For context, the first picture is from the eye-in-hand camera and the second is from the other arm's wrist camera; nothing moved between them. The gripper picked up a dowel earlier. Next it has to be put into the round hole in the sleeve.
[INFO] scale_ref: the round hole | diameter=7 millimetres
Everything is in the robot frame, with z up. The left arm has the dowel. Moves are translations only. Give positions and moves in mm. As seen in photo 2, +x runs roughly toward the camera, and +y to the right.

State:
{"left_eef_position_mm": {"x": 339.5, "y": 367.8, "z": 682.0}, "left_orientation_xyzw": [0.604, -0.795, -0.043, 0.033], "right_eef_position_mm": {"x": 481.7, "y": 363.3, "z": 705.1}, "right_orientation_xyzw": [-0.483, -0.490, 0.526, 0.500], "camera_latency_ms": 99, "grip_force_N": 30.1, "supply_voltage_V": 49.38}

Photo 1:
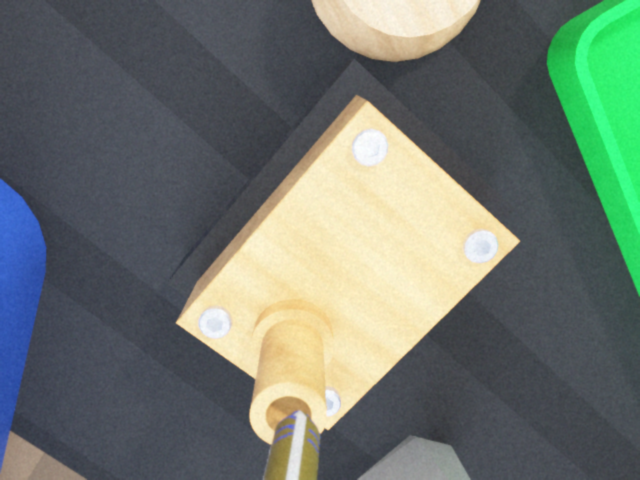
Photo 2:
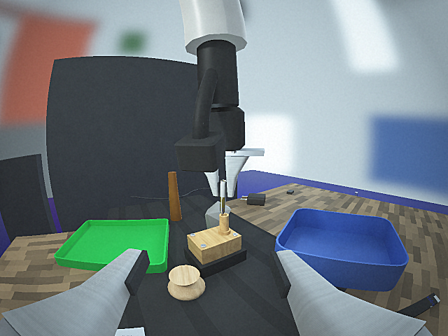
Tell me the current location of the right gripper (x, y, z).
{"x": 481.7, "y": 363.3, "z": 705.1}
